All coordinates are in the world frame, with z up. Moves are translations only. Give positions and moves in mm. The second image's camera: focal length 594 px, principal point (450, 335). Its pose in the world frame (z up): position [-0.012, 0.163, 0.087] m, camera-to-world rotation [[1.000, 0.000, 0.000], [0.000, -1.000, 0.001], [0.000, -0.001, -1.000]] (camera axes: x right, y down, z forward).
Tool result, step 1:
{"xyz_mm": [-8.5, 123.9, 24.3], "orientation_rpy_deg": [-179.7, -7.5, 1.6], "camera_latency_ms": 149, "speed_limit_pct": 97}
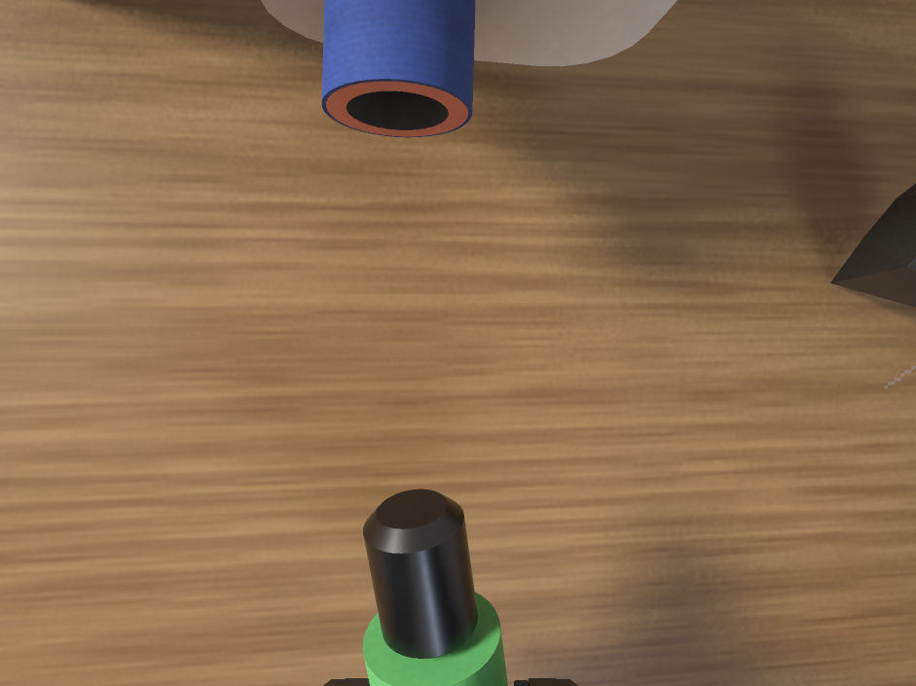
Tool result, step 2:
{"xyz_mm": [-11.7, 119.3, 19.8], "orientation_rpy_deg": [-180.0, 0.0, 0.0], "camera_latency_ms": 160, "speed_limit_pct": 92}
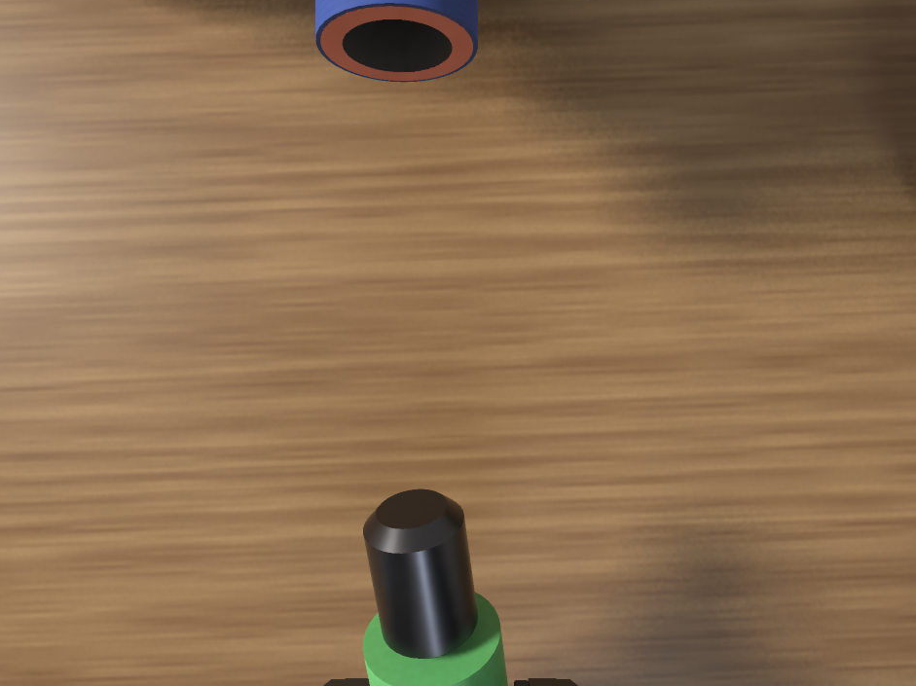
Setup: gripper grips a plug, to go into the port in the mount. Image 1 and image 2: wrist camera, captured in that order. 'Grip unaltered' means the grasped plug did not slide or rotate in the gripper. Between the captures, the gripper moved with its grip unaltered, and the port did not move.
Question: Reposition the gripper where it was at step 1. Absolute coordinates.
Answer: [-8.5, 123.9, 24.3]
